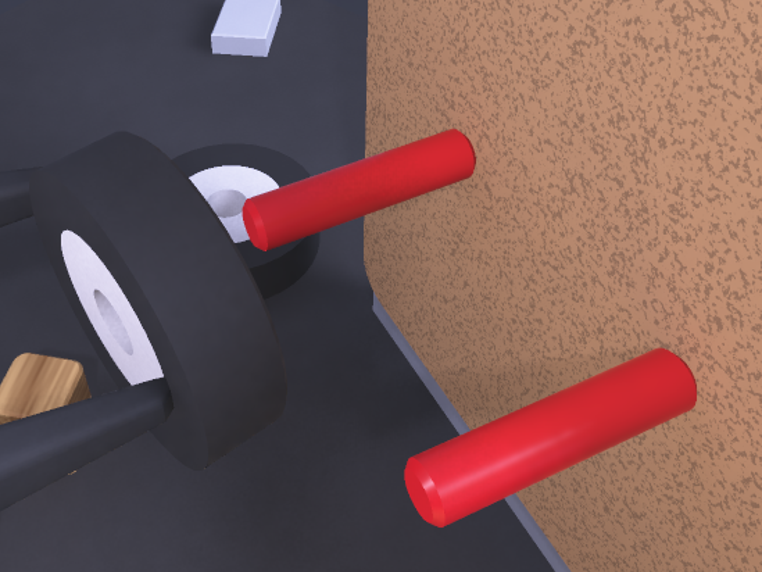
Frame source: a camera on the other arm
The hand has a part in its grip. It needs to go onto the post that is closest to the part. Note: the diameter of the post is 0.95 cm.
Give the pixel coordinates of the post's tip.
(250, 227)

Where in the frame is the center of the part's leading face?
(192, 276)

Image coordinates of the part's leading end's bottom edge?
(269, 419)

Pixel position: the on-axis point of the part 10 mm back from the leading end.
(139, 307)

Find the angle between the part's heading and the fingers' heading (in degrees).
15°

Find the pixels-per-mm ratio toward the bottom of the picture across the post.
5.9

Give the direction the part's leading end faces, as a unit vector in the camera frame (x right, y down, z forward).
[0.80, -0.44, 0.40]

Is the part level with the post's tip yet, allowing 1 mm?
No

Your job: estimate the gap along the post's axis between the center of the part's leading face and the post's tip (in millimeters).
13.0 mm

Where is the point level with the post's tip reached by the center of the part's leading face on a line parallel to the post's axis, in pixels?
(265, 250)

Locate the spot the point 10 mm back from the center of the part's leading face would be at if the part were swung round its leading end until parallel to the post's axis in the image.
(133, 297)

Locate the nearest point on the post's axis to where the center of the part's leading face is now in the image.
(178, 252)

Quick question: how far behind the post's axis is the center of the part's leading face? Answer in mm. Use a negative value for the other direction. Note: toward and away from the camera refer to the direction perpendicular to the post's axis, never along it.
-4.4

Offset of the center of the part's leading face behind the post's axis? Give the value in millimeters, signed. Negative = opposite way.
-4.4

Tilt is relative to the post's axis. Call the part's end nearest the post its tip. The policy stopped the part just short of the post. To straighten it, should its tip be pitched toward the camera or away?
Its tip should be pitched toward the camera.

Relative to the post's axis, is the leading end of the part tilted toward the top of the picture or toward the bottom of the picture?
Up

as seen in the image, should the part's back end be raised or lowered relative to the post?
it should be raised.

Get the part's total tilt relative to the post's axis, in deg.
12°
